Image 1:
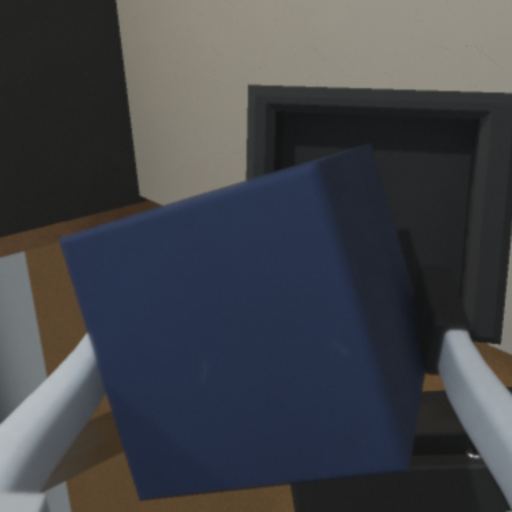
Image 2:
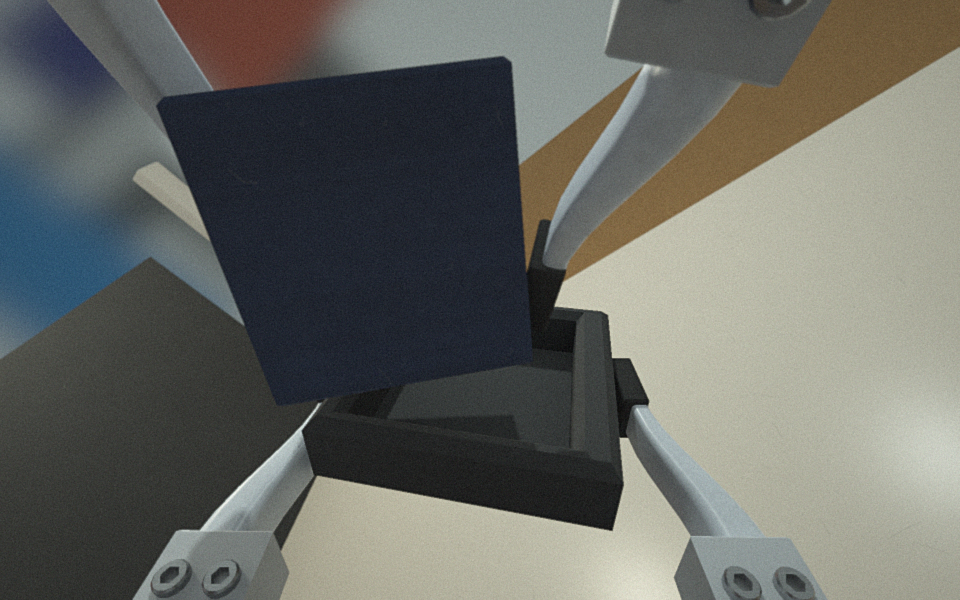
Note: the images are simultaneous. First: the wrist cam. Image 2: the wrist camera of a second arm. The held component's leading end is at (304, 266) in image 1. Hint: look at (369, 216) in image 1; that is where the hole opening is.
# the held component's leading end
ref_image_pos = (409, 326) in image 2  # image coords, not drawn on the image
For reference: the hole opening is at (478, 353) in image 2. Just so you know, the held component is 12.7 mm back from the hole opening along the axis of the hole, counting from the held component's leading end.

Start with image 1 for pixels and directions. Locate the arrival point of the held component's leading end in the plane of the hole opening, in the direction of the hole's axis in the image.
(311, 251)
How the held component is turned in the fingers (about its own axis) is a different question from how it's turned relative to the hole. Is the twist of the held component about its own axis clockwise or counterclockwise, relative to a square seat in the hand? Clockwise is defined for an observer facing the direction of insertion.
counterclockwise
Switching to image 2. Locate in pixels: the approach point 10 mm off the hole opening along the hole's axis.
(478, 319)
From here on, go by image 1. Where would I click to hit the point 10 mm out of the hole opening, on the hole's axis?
(367, 225)
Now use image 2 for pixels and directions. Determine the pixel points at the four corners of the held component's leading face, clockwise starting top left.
(328, 300), (489, 274), (527, 363), (285, 405)
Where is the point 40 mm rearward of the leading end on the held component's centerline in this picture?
(368, 132)
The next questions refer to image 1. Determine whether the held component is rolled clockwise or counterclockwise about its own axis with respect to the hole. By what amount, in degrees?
counterclockwise, 20°
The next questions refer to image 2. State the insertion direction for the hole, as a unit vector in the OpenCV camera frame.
[0.00, 0.87, 0.49]
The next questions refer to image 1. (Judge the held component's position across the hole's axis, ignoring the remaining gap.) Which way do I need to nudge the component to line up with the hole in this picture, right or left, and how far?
Right, 14 mm
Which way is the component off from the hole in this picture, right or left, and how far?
Left, 14 mm
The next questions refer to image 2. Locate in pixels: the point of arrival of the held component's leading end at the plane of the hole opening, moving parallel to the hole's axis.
(414, 371)
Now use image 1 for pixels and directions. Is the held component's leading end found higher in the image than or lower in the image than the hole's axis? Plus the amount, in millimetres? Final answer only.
lower, 9 mm
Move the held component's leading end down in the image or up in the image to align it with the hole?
up
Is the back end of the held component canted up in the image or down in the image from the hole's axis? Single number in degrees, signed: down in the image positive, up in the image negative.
-2
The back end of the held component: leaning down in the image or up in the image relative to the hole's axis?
up
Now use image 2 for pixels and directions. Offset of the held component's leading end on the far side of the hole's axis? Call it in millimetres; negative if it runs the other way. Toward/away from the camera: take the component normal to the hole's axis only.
-6
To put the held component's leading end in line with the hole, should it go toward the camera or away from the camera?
away
